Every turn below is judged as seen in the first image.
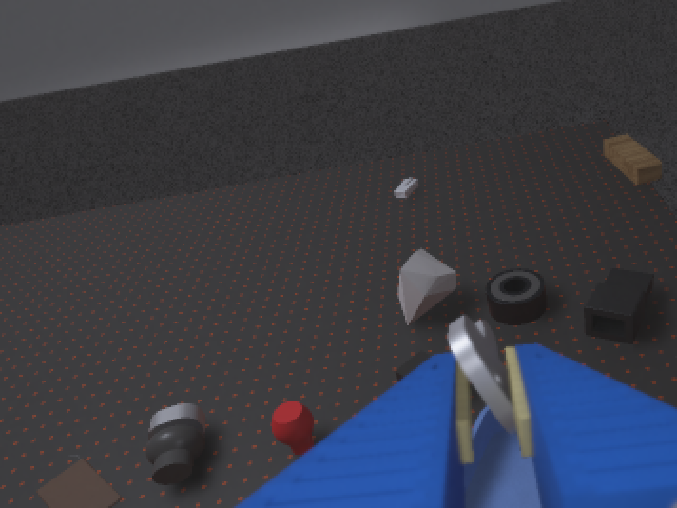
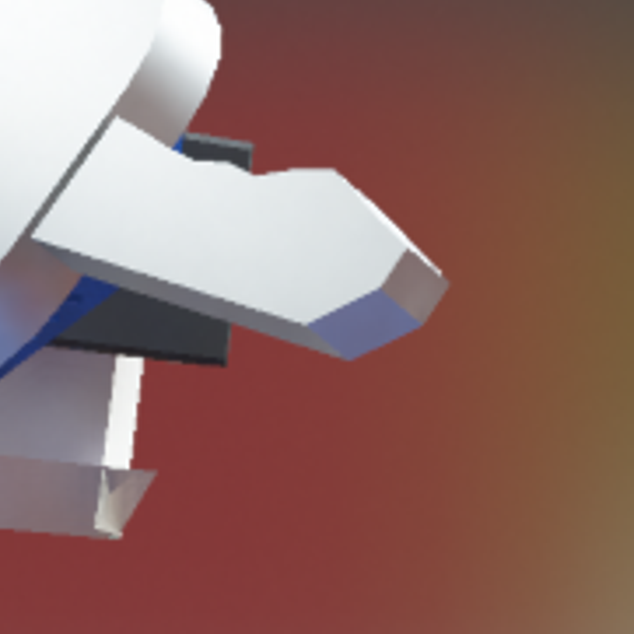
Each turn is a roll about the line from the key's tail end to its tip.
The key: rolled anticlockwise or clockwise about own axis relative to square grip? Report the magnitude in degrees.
anticlockwise, 27°
